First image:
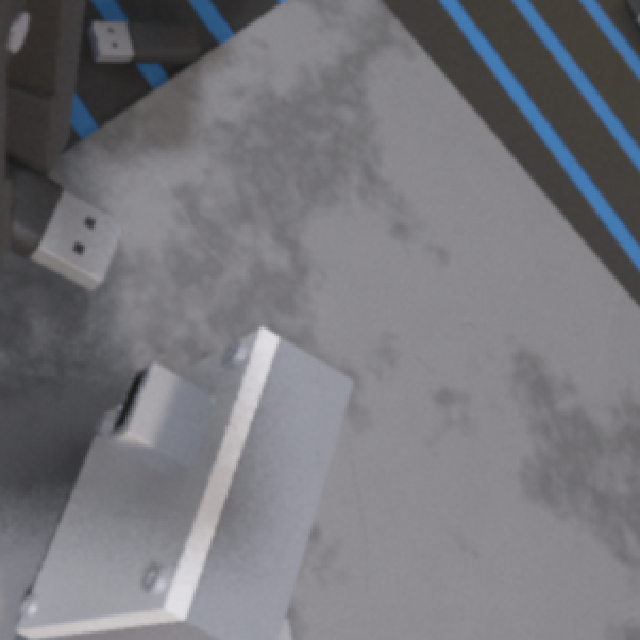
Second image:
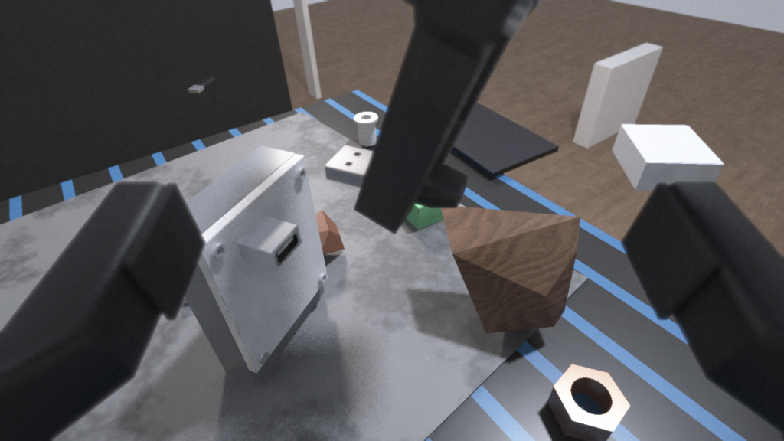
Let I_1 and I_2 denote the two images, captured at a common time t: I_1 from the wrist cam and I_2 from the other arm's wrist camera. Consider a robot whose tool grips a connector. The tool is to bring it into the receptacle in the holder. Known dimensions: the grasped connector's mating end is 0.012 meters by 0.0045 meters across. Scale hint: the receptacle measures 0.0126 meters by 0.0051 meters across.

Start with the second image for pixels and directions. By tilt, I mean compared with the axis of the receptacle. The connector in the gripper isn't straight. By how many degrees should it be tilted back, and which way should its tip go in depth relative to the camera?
2.3°, tip away from the camera
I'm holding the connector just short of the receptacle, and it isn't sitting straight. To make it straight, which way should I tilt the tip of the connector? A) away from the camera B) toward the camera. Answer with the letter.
A
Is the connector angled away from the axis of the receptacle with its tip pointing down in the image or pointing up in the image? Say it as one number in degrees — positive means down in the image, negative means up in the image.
-0.3
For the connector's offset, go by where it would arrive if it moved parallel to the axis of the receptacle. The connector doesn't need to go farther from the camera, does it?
Yes, it does.
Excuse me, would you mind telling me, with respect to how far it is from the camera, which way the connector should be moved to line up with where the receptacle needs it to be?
Farther from the camera
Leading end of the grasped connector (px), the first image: (109, 257)
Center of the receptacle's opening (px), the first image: (129, 400)
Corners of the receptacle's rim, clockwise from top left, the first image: (134, 378), (145, 371), (124, 424), (113, 430)
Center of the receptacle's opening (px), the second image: (287, 248)
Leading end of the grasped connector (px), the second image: (335, 161)
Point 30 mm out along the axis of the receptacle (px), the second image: (359, 270)
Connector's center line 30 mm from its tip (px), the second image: (436, 185)
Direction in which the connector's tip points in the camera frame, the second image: [-0.92, -0.25, 0.30]
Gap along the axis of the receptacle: 27 mm
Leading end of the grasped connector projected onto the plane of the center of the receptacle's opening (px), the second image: (258, 144)
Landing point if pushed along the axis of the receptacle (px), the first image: (243, 336)
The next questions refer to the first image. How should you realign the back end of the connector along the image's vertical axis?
Tilt it up
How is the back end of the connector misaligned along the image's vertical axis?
Tilted down
